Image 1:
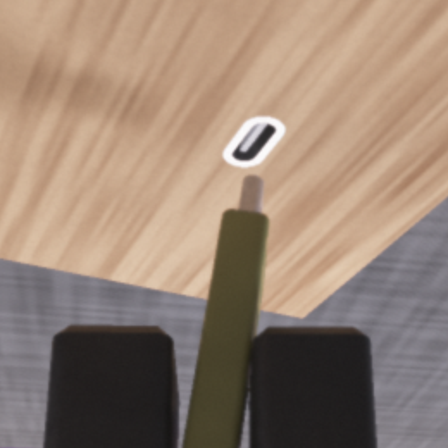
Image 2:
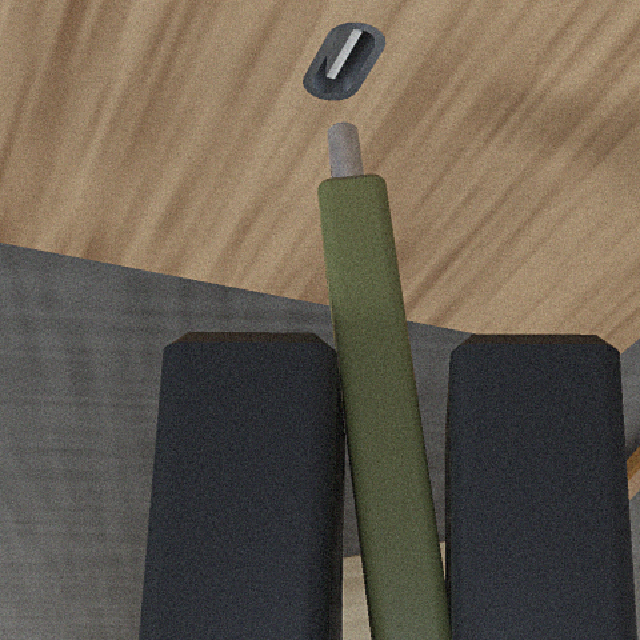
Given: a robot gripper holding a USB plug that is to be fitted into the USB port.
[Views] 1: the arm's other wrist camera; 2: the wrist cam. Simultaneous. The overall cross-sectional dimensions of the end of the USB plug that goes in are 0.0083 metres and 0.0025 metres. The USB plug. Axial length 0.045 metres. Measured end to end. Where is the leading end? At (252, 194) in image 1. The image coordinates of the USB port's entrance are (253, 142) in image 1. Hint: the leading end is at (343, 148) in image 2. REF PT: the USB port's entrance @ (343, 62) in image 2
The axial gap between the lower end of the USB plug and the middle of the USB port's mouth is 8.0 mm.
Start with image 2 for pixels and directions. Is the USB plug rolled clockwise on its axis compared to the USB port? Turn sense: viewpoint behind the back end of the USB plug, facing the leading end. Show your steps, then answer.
Across its leading end, its midline runs from (328, 150) to (358, 147)
Matched to the USB port, that would run from (329, 147) to (357, 150)
So it's rolled about 22° anticlockwise
Final answer: No

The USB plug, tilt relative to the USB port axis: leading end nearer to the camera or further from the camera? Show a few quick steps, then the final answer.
If it were straight, the USB plug would be seen about 55° from end-on
It's seen about 57° from end-on
Its back end leans 57 - 55 = 2° further from the camera, so its leading end points nearer to the camera
Final answer: Nearer

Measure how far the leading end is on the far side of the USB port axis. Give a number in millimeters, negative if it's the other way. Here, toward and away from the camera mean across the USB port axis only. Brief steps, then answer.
Image 2: leading end at (343, 148), USB port at (343, 62)
Image 1: leading end at (252, 194), USB port at (253, 142)
Let g be the gap along the axis, d the offset away from image 2's camera, and s the offset to the right in image 2
s ≈ 0.1 mm
In image 2 it looks 7.0 mm out along the axis: 0.78 g + 0.63 d = 7.0
In image 1 it looks 6.0 mm out along the axis: 0.82 g - 0.56 d - 0.04 s = 6.0
Solving: g = 8.1 mm, d = 1.1 mm
Final answer: 1.1

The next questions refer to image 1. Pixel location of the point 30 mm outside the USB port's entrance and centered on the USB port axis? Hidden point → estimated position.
(251, 371)

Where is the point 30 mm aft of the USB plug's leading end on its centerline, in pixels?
(215, 430)

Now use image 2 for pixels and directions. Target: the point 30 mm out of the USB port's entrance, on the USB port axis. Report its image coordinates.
(339, 382)

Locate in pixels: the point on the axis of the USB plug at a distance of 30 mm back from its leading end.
(389, 491)

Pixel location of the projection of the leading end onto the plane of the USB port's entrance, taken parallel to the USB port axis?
(344, 71)

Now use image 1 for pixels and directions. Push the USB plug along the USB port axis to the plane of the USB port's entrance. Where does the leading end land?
(253, 136)
